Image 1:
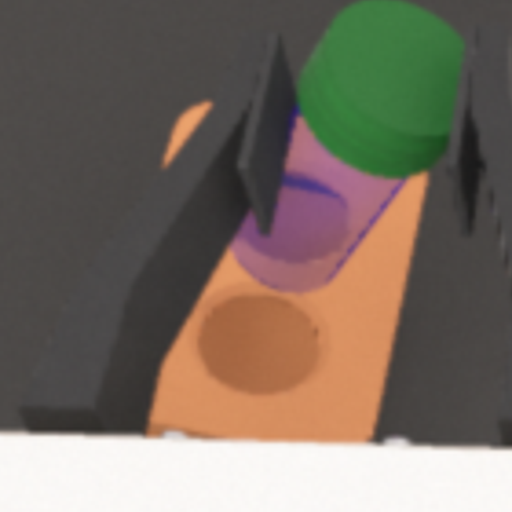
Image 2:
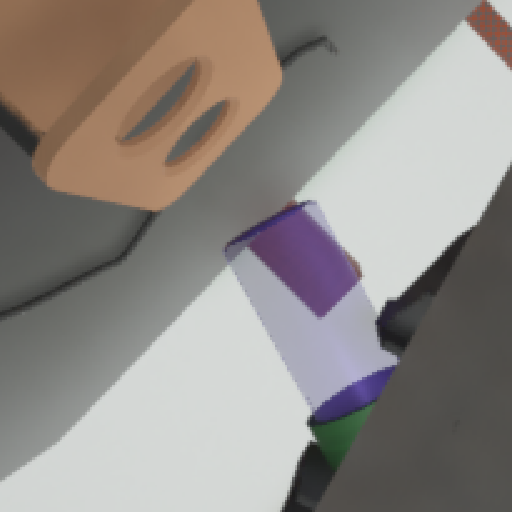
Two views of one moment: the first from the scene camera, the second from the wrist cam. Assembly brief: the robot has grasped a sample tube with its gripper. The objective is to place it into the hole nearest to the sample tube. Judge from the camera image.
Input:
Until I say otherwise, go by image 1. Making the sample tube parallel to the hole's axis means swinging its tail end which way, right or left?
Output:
left
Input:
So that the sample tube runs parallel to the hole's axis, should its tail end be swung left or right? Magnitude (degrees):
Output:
left, 17°
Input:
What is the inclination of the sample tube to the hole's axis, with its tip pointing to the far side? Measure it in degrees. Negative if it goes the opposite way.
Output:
2
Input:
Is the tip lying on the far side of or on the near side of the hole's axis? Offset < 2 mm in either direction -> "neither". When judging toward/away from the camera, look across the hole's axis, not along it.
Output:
neither
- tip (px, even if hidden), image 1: x=282, y=242
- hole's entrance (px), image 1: x=259, y=338
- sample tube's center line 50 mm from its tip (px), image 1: x=384, y=94
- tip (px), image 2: x=268, y=223
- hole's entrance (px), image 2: x=165, y=109
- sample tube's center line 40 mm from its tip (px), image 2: x=350, y=374
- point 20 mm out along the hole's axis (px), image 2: x=229, y=173
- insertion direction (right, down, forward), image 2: [-0.71, -0.70, -0.08]
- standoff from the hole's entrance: 0.0341 m
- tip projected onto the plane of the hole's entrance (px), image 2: x=159, y=115
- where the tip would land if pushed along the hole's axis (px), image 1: x=268, y=341
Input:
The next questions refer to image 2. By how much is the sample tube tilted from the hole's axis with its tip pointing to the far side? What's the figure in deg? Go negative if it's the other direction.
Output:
-1
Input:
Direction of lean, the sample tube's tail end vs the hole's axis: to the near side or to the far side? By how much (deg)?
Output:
far side, 1°
